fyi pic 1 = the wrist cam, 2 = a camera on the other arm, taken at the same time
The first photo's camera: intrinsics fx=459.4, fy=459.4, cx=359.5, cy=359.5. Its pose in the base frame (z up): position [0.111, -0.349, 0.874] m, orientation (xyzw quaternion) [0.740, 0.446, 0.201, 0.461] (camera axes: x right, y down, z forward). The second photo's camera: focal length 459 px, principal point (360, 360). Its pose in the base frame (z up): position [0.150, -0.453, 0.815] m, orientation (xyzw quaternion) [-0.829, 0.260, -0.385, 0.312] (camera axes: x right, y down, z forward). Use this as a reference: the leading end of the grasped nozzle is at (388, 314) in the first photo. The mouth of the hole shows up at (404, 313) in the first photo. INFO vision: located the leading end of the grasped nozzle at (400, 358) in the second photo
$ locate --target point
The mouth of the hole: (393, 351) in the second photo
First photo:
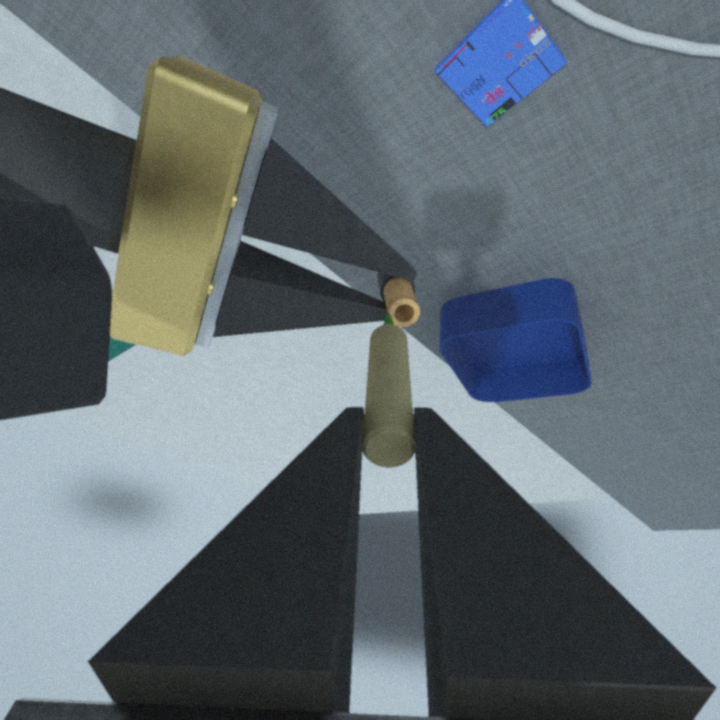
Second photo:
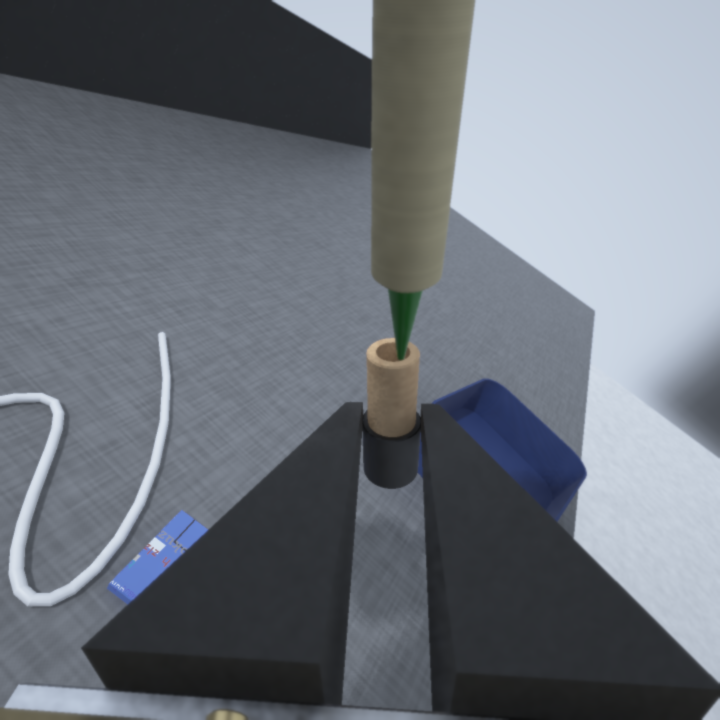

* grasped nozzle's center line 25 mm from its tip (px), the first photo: (388, 345)
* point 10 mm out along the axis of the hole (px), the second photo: (393, 314)
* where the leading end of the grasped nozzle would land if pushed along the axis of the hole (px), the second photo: (400, 368)
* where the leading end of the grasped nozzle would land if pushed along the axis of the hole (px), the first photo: (387, 311)

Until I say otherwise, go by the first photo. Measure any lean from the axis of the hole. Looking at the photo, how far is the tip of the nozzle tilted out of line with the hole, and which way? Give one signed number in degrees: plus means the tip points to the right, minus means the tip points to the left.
5°

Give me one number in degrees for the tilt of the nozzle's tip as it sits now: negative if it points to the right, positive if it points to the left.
-5°

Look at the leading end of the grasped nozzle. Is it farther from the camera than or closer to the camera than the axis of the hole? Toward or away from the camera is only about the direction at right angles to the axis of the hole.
closer

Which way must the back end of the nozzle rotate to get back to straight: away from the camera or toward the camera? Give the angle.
Away from the camera, 3°

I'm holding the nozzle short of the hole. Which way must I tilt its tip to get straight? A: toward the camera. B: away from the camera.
A
